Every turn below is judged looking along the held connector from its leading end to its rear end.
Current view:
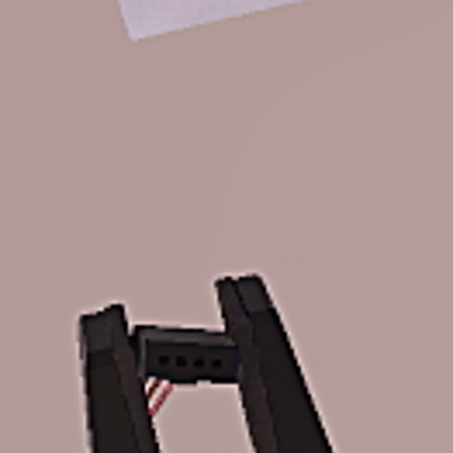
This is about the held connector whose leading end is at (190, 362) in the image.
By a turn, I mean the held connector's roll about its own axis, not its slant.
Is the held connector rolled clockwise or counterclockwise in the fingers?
clockwise
